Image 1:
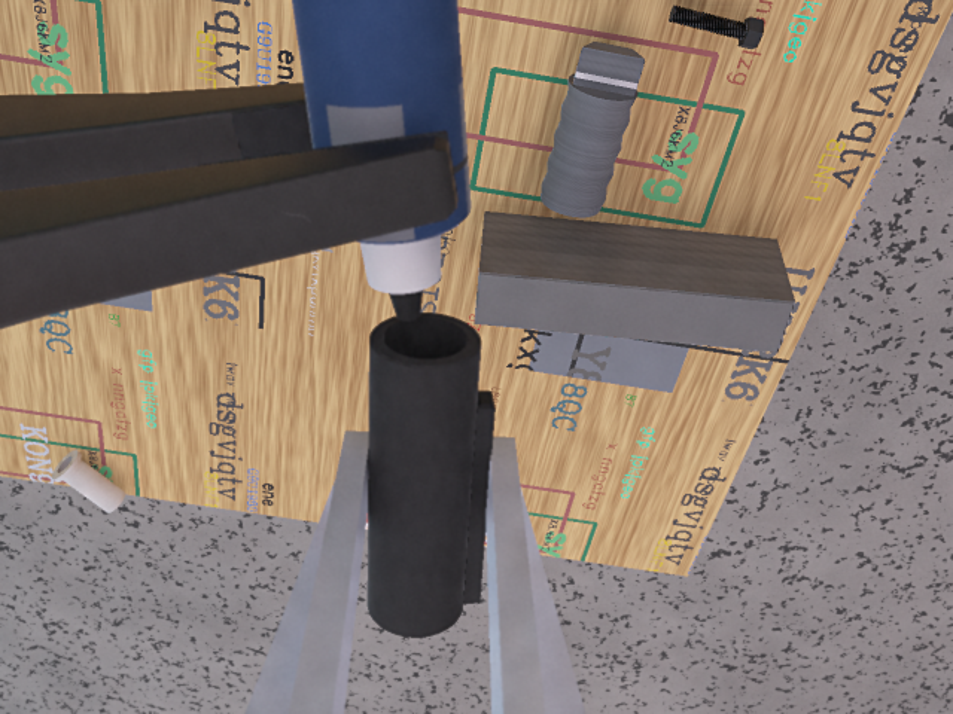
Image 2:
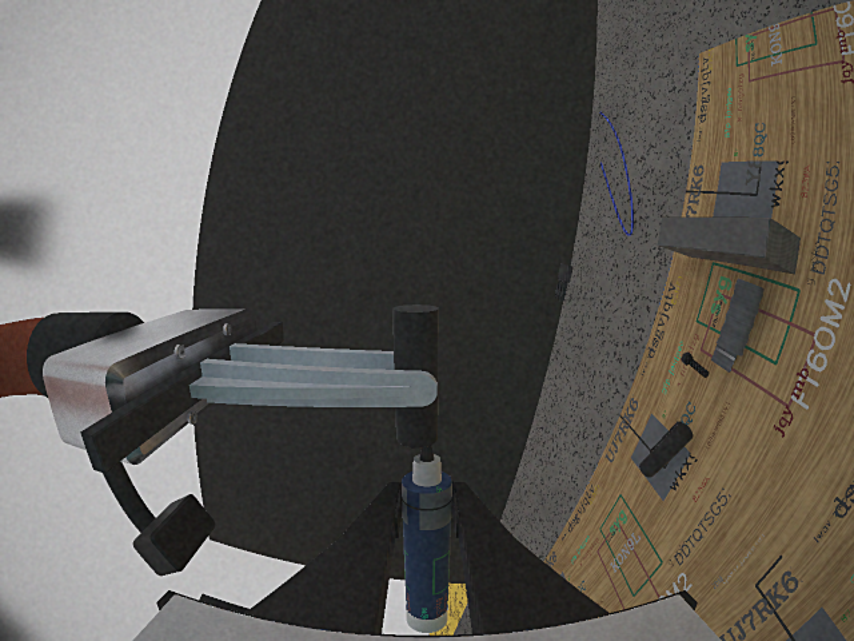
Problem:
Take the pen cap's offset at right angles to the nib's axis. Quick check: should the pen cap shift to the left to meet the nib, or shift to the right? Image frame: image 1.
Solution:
It should shift to the left.

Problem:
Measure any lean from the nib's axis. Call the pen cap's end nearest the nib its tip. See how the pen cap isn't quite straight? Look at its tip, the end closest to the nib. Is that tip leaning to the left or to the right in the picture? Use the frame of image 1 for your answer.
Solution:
Right

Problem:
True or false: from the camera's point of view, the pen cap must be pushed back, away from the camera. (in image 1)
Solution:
True

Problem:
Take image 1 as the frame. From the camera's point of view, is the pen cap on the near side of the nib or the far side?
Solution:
The near side.
